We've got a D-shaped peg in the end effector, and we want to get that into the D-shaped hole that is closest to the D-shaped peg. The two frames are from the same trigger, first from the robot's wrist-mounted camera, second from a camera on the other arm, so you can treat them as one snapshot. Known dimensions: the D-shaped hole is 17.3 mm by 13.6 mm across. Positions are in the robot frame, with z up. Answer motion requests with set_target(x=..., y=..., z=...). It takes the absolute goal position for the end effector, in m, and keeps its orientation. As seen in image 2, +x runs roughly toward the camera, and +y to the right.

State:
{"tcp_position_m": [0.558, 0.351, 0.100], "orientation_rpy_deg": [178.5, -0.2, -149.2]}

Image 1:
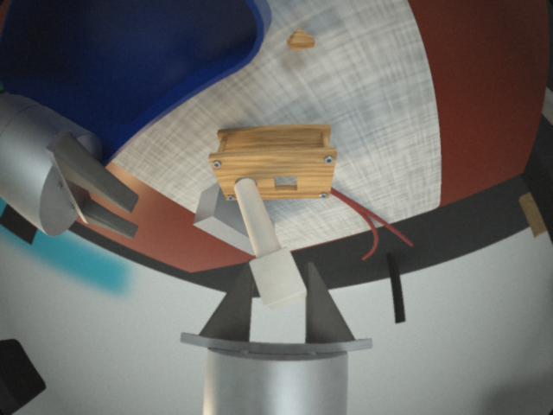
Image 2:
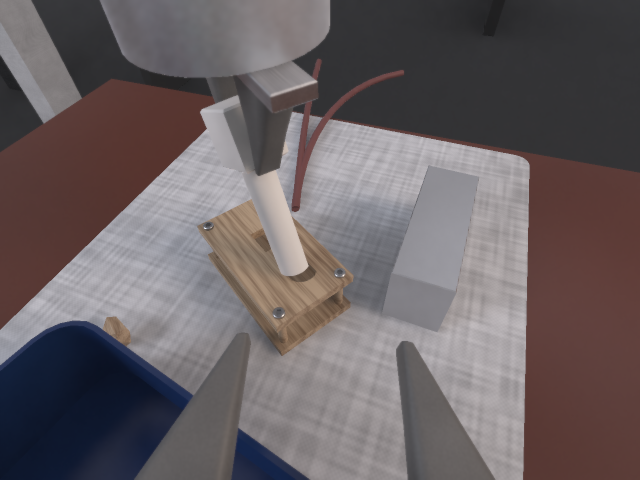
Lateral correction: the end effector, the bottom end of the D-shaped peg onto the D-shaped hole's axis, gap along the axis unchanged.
set_target(x=0.556, y=0.354, z=0.100)
